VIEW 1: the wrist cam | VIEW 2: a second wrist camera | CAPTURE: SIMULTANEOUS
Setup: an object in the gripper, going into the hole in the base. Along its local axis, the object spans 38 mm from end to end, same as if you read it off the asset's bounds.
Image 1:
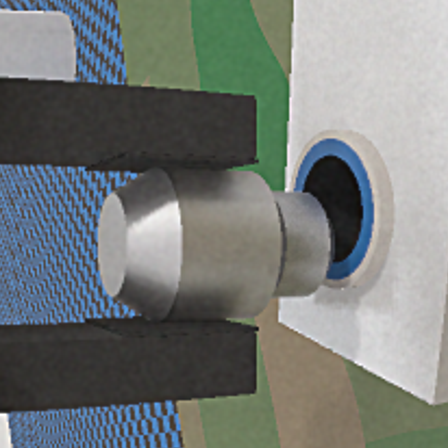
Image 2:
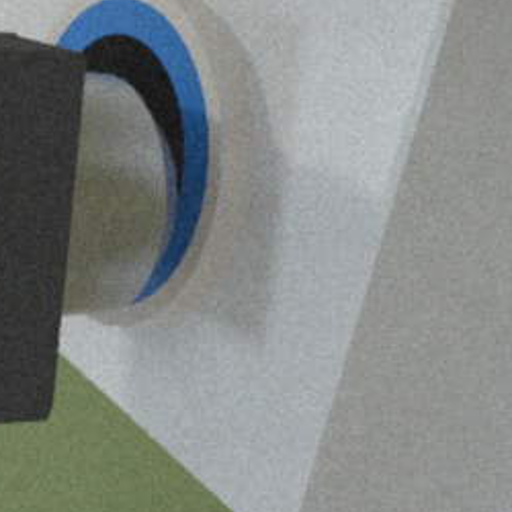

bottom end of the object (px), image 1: (315, 244)
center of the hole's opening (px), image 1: (330, 209)
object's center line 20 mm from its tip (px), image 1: (213, 244)
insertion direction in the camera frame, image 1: [0.89, -0.06, 0.46]
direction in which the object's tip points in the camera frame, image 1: [0.90, 0.00, 0.44]
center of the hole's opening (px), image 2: (112, 151)
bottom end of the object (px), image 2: (130, 193)
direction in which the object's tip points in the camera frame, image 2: [0.90, 0.00, 0.44]
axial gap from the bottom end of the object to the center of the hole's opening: 2.2 mm
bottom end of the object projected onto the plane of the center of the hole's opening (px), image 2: (153, 193)
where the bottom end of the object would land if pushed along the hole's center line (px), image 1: (325, 243)
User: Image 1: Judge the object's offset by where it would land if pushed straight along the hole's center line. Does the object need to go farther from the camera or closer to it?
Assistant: Closer to the camera, by 2.3 mm.
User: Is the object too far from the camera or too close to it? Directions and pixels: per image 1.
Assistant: Too far from the camera, by 2.3 mm.
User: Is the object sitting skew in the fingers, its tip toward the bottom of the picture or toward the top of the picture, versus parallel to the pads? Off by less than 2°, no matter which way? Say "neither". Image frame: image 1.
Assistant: neither
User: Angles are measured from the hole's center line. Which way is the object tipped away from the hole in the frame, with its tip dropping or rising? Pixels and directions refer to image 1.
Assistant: dropping
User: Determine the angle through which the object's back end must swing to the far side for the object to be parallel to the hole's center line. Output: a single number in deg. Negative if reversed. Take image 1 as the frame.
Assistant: -1
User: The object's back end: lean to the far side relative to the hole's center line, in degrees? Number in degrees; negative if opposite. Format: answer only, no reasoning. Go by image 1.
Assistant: 1
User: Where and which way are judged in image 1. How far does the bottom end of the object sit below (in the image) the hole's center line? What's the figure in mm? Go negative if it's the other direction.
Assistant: 6.2
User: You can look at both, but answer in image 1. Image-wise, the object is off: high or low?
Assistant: Low
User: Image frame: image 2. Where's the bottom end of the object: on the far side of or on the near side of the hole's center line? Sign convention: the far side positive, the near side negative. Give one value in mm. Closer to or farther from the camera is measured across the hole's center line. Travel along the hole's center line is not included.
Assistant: -5.7
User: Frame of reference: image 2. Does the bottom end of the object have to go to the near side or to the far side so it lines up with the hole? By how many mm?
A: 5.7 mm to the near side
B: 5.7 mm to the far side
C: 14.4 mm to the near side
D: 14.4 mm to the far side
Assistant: B
